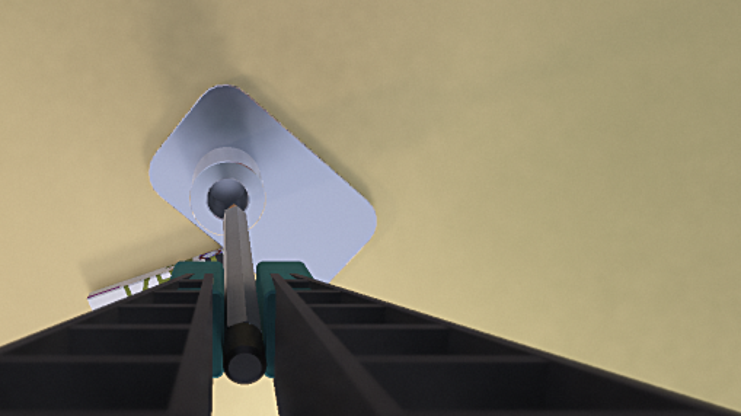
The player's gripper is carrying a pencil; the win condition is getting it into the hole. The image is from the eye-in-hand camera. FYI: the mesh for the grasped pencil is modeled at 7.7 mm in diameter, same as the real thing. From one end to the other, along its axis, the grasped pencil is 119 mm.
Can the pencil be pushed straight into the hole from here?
Yes. It's lined up and straight, so slide it straight in.
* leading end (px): (233, 204)
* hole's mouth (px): (227, 199)
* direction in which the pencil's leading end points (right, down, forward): [0.00, -0.37, 0.93]
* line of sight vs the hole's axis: 13.1°
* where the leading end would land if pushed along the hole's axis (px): (233, 204)
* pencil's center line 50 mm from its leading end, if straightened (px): (236, 249)
